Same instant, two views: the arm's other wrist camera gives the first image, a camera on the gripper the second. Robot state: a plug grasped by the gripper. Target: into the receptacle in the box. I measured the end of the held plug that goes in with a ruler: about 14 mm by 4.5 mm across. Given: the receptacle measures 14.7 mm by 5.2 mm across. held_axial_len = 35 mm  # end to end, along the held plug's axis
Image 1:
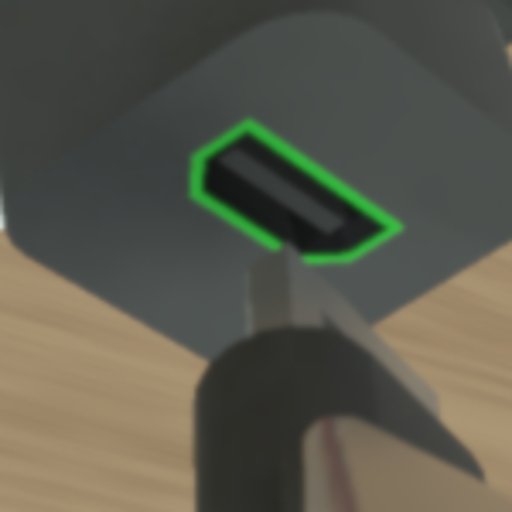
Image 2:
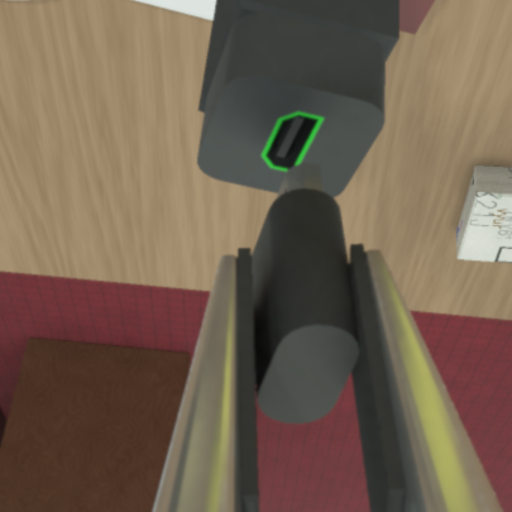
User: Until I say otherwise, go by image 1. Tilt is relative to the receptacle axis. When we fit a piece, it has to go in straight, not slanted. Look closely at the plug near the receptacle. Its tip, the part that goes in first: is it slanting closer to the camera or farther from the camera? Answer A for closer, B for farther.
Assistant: B
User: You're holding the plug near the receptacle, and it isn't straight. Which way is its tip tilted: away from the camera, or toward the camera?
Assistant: away
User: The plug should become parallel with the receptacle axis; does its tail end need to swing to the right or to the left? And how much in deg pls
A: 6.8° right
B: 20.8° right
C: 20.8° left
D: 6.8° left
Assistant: A
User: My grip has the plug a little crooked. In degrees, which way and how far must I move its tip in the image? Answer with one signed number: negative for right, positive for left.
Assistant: 6.8°
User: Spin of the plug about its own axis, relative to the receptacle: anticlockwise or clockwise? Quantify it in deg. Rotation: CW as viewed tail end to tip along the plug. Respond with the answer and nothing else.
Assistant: 0.7° clockwise
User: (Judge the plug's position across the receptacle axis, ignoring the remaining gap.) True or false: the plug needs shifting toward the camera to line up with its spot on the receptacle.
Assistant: False
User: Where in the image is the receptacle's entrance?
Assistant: (286, 202)
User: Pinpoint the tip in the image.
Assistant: (331, 336)
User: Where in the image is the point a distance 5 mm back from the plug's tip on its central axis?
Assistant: (336, 394)
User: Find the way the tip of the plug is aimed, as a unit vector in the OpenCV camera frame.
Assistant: [-0.03, -0.55, 0.83]
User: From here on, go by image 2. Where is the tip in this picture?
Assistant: (291, 196)
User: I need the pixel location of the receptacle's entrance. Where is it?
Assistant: (289, 141)
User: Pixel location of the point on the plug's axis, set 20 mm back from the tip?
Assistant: (299, 290)
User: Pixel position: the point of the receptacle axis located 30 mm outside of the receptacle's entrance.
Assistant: (274, 313)
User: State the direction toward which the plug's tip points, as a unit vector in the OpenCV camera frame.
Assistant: [-0.03, -0.55, 0.83]
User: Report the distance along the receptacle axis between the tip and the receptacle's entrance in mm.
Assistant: 10.8 mm
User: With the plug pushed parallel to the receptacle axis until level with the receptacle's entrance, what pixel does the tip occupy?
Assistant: (296, 140)
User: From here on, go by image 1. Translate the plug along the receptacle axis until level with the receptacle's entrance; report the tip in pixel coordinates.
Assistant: (289, 189)
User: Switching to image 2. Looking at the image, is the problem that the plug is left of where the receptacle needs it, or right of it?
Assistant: It's right of it.
